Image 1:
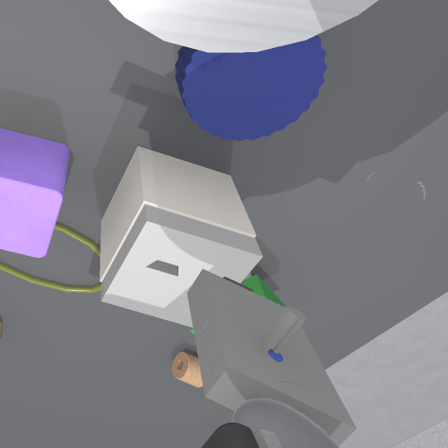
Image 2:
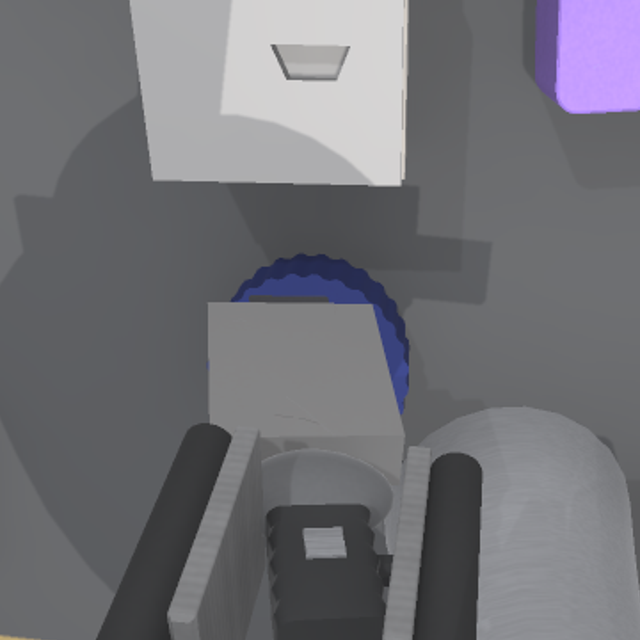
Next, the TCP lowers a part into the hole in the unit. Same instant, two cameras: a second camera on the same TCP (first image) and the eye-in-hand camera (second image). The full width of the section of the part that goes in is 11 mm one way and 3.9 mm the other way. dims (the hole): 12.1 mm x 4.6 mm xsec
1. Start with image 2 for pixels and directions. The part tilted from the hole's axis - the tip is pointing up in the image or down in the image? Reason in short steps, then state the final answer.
Tip at [288, 308]
50 mm back along its center line: [320, 549]
If it were straight, that would be at [229, 458]
The difference has a component of 100.8 px down in the image
At about 8.81 px/mm, that's 100.8 / 8.81 = 11.4 mm
Its tail end leans asin(11.4 / 50) = 13° that way, so its tip points up in the image
So: Up
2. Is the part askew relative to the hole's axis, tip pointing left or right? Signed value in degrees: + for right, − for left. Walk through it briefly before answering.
Tip at [288, 308]
50 mm back along its center line: [320, 549]
If it were straight, that would be at [229, 458]
The difference has a component of 78.9 px right
At about 9.84 px/mm, that's 78.9 / 9.84 = 8.0 mm
Its tail end leans asin(8.0 / 50) = 9° that way, so its tip points left
So: -9
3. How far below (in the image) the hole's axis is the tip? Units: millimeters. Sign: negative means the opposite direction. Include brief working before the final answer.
Tip at [288, 308], hole at [310, 63]
Gap along the axis ≈ 30.2 mm
Pushed straight in, it lands at [309, 256]
Its miss has a component of 192.8 px down in the image
Scale that way ≈ 6.91 px/mm
Offset = 192.8 / 6.91 = 27.9 mm
So: 27.9
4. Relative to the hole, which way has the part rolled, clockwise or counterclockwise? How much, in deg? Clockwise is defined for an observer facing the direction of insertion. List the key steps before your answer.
Across its tip, its midline runs from [253, 307] to [323, 308]
Matched to the hole, that would run from [253, 309] to [323, 306]
So it's rolled about 4° clockwise
So: Clockwise, 4°
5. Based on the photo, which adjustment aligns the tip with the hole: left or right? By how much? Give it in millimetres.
Right, 2.1 mm
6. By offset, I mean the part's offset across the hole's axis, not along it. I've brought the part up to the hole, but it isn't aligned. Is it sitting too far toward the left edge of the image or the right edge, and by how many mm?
The left edge, 2.1 mm
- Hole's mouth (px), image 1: [165, 267]
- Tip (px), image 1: [234, 288]
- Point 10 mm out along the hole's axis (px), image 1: [168, 290]
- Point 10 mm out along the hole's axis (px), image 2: [304, 67]
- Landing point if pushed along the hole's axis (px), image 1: [209, 209]
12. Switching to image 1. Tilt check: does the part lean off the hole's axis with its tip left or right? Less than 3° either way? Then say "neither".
neither
